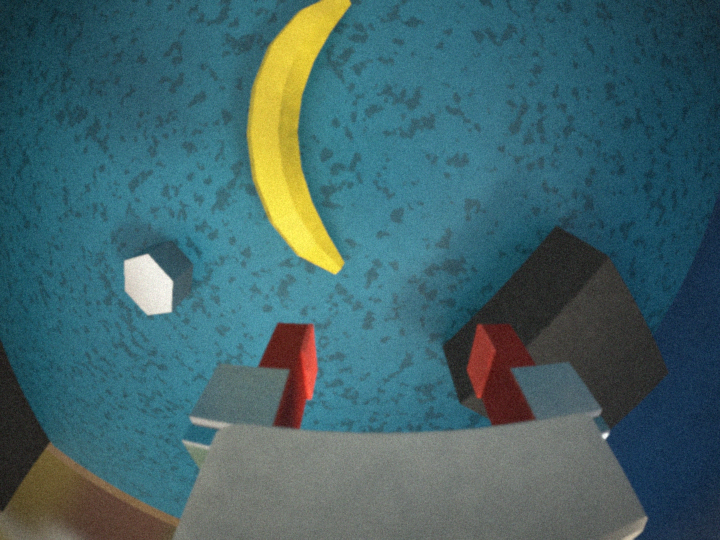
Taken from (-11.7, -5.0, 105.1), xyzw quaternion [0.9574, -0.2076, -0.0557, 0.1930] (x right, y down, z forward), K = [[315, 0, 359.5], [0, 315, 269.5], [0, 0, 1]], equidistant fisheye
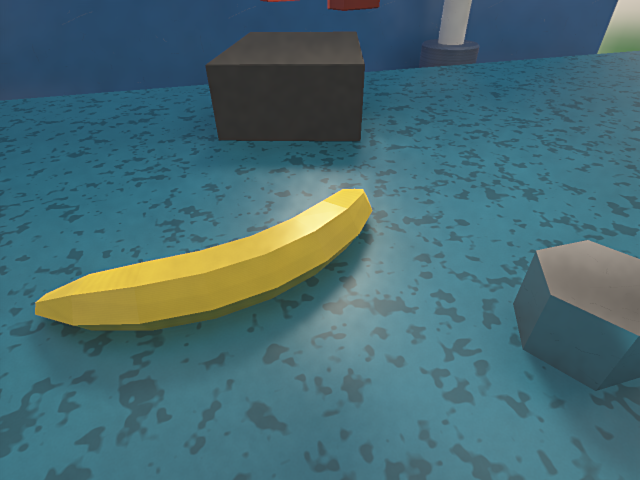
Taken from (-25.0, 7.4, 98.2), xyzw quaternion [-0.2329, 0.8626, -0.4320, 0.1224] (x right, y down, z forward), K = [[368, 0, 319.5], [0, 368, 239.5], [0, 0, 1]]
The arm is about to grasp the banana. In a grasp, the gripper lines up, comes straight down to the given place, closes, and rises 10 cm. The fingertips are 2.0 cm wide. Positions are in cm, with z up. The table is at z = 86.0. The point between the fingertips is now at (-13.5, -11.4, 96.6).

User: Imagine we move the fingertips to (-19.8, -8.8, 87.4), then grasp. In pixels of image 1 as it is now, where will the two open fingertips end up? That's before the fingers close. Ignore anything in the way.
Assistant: (234, 258) and (316, 258)

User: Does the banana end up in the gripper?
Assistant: No.

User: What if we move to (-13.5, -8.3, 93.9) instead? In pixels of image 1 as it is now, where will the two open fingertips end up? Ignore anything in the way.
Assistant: (290, 244) and (431, 246)

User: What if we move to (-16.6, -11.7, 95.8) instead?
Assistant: (256, 362) and (392, 368)

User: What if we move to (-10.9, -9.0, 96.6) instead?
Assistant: (354, 259) and (526, 262)

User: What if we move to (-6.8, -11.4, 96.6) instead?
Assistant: (506, 273) and (623, 274)

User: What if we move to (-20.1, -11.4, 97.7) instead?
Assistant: (178, 403) and (303, 421)

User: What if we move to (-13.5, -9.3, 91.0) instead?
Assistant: (313, 242) and (426, 244)

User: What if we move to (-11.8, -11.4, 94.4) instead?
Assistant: (362, 298) and (494, 299)

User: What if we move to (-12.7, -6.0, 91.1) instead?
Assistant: (295, 173) and (416, 174)
